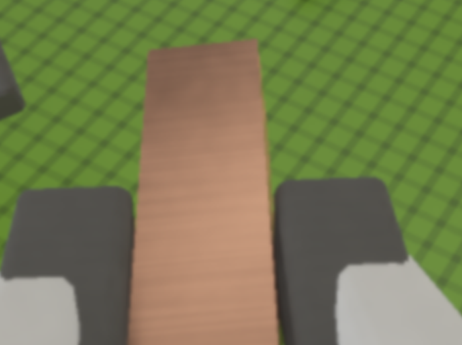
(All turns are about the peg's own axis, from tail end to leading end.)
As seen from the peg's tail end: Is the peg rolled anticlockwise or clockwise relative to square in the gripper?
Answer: Anticlockwise
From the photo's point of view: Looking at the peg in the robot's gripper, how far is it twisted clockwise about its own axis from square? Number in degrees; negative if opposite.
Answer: -6
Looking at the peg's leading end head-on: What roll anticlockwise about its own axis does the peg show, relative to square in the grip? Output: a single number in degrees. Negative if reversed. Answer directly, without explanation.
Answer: -6
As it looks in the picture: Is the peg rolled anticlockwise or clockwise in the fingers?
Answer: Anticlockwise
